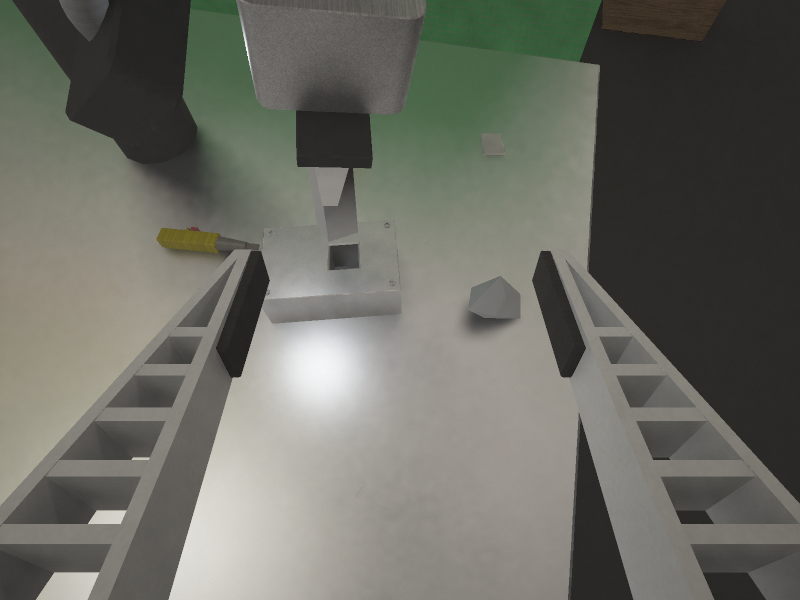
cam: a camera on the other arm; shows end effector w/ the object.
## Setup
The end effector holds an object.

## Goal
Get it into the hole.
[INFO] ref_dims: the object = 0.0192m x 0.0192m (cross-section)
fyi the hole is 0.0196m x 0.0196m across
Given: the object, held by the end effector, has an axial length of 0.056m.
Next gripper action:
Swing the object's top 5° left and 14° to the near side, pivoting on its tip. Roll it 24° clockwise, as seen from its top. Then slide it straight in.
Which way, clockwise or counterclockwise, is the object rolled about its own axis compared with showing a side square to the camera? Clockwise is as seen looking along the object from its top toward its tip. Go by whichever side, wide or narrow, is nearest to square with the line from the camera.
Counterclockwise
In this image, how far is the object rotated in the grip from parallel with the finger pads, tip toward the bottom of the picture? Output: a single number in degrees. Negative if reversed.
+26
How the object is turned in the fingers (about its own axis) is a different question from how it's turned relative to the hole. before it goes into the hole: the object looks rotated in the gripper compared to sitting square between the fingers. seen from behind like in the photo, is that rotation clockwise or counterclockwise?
counterclockwise
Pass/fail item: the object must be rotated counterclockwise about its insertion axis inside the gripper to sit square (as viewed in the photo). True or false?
False
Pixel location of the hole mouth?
(343, 255)
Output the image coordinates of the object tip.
(337, 228)
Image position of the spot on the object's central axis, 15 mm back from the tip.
(334, 208)
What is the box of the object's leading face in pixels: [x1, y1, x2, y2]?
[317, 216, 357, 241]
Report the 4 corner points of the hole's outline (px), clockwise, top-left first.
(329, 245), (357, 243), (358, 267), (329, 269)
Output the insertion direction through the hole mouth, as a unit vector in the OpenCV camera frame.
[0.01, 0.48, 0.88]
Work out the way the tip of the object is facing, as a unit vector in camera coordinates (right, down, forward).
[-0.01, 0.69, 0.73]
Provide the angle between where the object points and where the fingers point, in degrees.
26°
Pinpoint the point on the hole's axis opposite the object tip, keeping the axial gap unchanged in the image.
(337, 228)
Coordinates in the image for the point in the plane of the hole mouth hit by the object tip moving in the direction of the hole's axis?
(343, 255)
